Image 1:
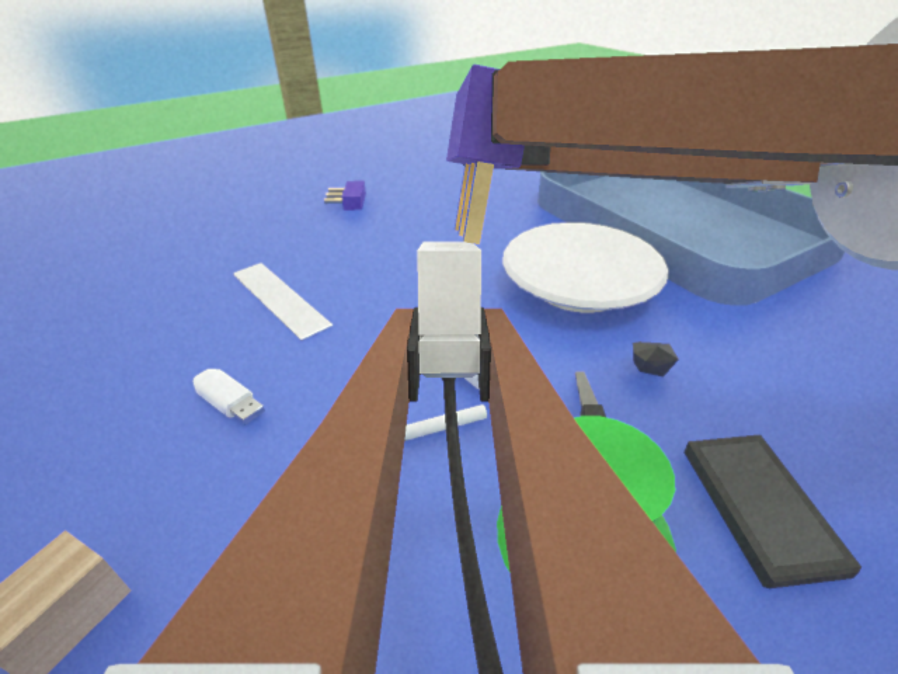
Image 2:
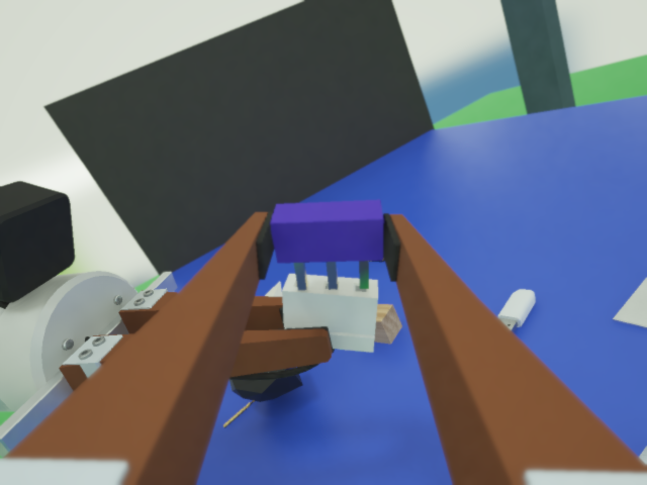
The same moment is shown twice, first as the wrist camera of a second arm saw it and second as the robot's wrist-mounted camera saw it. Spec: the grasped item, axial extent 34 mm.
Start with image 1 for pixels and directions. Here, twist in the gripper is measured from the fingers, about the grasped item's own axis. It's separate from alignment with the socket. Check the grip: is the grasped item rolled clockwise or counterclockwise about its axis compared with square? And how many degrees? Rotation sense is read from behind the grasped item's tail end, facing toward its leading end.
2 deg clockwise
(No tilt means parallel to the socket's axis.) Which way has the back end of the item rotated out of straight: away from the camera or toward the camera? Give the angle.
Toward the camera, 4°
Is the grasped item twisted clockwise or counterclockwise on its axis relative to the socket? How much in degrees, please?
3 deg counterclockwise
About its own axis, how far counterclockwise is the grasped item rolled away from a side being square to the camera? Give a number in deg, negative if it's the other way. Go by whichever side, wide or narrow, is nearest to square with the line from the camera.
7
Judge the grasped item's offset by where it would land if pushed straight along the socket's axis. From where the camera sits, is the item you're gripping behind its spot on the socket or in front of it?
Behind
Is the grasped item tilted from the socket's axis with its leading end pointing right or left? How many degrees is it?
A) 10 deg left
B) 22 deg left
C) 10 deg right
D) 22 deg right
A
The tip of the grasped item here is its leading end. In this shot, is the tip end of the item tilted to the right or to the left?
It's tilted to the left.
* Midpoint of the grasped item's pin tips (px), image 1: [465, 236]
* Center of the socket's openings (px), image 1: [448, 245]
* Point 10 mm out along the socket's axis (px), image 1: [448, 203]
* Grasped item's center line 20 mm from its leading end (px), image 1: [480, 151]
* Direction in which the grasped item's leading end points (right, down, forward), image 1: [-0.16, 0.94, 0.29]
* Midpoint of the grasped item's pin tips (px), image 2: [333, 286]
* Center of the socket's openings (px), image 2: [331, 285]
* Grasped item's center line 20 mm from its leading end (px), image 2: [329, 244]
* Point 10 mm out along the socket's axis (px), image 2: [331, 263]
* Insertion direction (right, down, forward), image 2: [-0.01, 0.90, 0.43]
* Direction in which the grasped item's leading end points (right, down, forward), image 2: [0.08, 0.82, 0.57]
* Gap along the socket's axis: 0.0022 m
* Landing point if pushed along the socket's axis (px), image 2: [333, 291]
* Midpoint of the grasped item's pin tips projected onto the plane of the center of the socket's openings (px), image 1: [465, 245]
